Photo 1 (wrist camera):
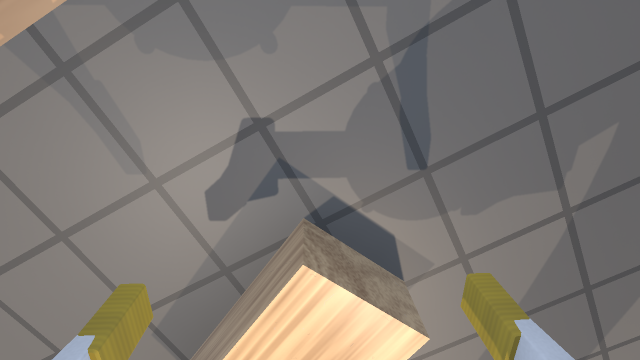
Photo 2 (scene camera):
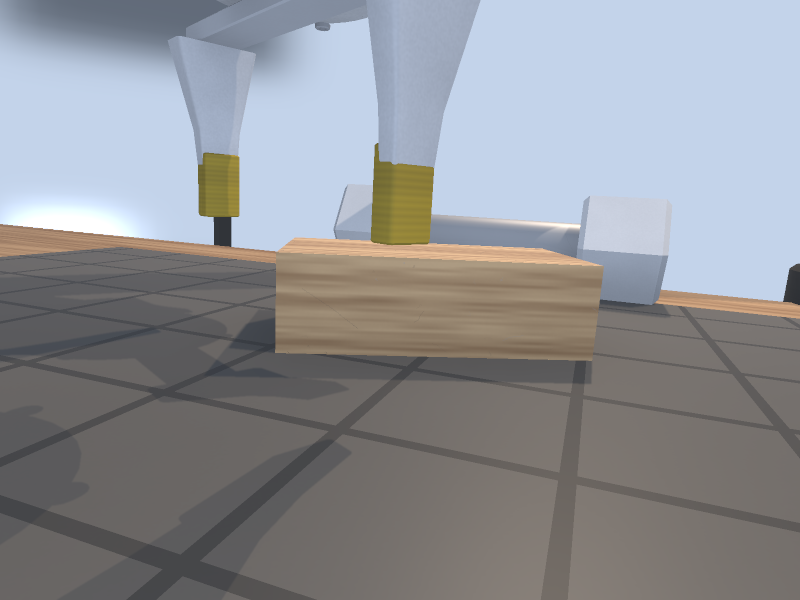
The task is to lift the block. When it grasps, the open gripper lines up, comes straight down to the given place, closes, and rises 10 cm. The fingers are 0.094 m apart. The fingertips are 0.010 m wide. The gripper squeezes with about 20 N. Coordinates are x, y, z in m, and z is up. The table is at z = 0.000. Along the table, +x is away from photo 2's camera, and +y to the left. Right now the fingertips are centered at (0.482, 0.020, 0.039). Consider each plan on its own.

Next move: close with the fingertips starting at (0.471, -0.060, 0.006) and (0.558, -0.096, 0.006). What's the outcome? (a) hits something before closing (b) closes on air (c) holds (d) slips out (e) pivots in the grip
d

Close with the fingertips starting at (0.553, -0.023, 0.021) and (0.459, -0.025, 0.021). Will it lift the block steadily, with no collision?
Yes.

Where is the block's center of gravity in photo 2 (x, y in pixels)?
(428, 292)

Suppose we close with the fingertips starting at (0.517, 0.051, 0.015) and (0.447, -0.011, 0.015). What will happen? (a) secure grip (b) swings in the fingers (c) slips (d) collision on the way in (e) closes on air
c

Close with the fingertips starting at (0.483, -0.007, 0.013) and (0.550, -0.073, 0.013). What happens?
A finger hits the block on the way in.

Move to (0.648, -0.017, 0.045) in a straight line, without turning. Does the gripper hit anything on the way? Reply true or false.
true

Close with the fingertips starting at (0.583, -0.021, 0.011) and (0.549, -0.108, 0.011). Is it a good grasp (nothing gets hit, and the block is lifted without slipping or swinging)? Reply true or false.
false

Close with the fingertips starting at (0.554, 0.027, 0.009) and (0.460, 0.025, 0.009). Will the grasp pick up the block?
Yes.

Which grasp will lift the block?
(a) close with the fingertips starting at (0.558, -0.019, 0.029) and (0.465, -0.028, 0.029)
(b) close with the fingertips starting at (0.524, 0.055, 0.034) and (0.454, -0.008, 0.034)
(a)

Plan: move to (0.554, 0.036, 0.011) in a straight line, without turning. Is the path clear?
No.
